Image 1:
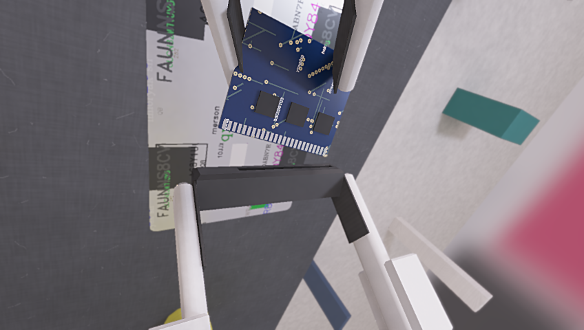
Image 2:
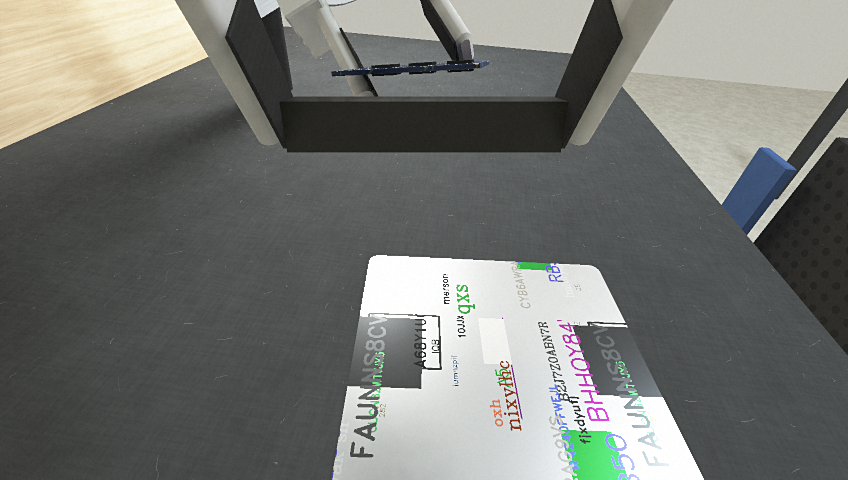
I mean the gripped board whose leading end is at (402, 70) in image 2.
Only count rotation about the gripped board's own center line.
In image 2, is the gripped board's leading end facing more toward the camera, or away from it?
Toward
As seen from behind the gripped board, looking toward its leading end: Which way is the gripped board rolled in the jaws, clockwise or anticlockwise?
Anticlockwise
